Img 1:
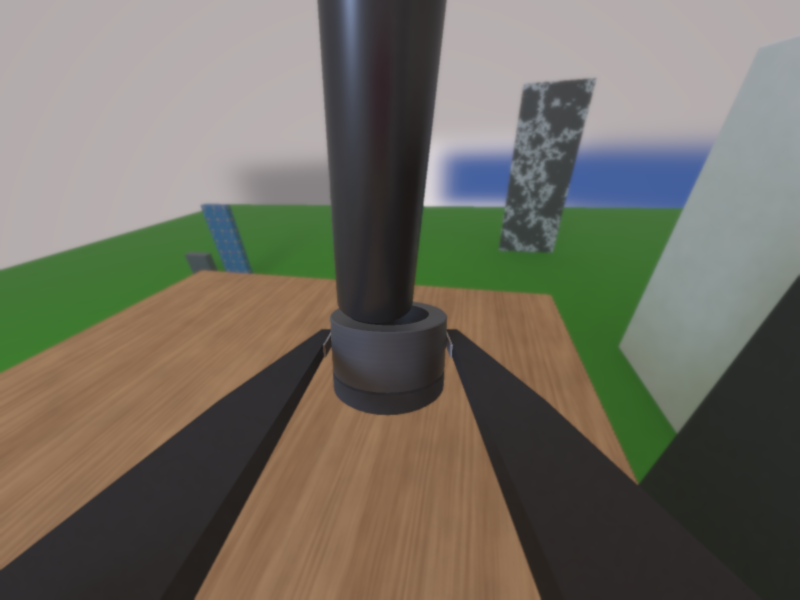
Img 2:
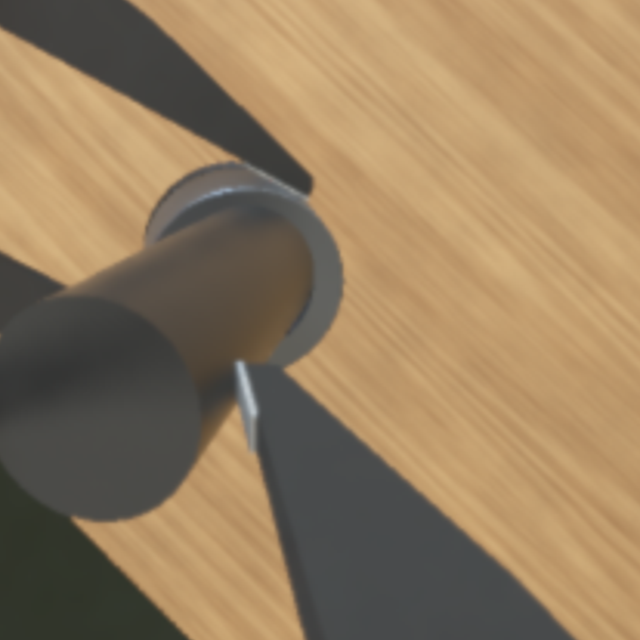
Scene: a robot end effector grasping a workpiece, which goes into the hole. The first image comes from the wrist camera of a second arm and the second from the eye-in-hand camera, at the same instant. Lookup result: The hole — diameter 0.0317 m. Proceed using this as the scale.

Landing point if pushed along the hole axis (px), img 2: [245, 262]
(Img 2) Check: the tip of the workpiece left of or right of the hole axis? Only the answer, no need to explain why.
Right
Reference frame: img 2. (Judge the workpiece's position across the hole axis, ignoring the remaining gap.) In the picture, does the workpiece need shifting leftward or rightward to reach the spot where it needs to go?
It needs shifting leftward.
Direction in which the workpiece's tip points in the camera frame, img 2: [0.30, -0.18, 0.94]
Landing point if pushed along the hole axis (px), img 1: [375, 314]
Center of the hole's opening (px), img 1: [389, 312]
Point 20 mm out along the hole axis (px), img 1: [389, 262]
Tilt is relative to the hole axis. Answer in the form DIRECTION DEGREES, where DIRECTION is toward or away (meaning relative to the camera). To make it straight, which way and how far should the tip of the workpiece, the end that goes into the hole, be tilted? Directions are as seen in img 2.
toward 13
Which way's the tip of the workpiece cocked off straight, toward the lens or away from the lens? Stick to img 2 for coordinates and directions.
Away
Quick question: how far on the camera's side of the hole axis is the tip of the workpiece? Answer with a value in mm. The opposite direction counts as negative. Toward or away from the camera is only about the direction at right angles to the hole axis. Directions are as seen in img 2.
+5
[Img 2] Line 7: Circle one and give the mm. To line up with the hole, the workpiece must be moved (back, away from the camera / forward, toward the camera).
Back, away from the camera, 5 mm
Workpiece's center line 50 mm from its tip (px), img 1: [378, 153]
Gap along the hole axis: 6 mm
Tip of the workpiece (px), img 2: [248, 270]
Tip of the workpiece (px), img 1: [375, 299]
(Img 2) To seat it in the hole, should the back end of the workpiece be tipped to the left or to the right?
right
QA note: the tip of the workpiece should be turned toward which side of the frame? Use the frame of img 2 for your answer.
Left
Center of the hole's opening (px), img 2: [243, 286]
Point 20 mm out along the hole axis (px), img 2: [254, 319]
